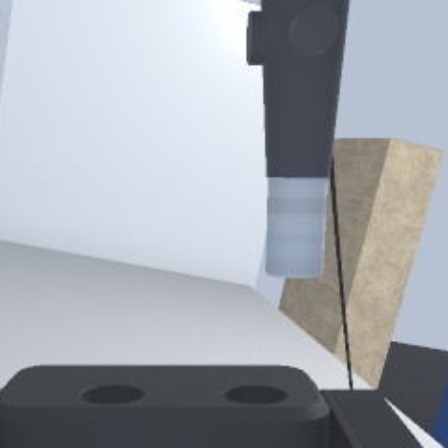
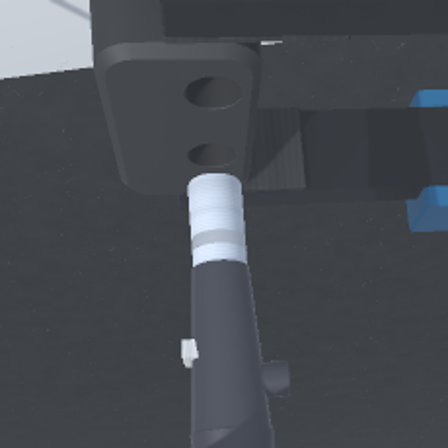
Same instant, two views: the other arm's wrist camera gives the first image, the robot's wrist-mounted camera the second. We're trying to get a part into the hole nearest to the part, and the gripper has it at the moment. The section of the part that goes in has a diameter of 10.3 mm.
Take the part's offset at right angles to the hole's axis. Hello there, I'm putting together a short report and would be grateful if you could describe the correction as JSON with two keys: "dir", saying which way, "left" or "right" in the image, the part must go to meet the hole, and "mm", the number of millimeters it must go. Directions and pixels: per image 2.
{"dir": "right", "mm": 1}
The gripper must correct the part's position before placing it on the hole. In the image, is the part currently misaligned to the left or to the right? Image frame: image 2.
To the left
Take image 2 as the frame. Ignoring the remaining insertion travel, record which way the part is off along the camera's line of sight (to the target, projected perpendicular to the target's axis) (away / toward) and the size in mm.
Toward, 7 mm
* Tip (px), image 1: [294, 274]
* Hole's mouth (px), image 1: [254, 394]
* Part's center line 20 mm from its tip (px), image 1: [298, 157]
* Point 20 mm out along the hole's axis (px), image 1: [257, 286]
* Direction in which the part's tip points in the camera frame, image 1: [-0.01, 0.96, 0.27]
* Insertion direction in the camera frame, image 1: [-0.01, 0.96, 0.27]
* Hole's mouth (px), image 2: [213, 93]
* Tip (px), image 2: [214, 184]
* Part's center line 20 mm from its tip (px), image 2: [221, 286]
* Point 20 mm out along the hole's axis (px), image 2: [220, 189]
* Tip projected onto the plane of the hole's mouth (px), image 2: [206, 74]
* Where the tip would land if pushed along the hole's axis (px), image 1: [289, 392]
